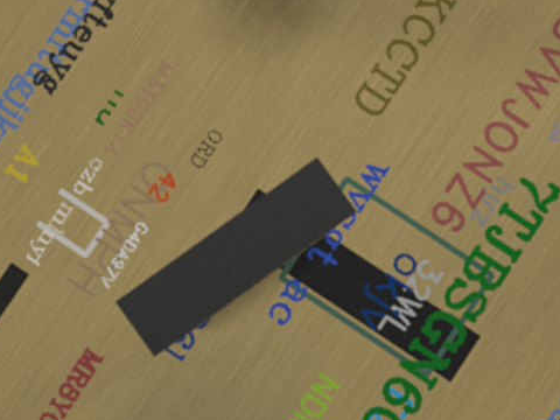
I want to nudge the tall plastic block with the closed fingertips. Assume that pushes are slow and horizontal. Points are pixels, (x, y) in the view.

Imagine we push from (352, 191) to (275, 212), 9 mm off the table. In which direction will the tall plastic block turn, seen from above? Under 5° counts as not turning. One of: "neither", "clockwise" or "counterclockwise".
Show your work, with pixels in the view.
In the view, it goes mostly left.
The center of mass is at (242, 262). Projected to the push's height, it's at (246, 265).
The push's line passes above the center of mass.
Pushing left, above the center of mass, turns it counterclockwise.
Answer: counterclockwise
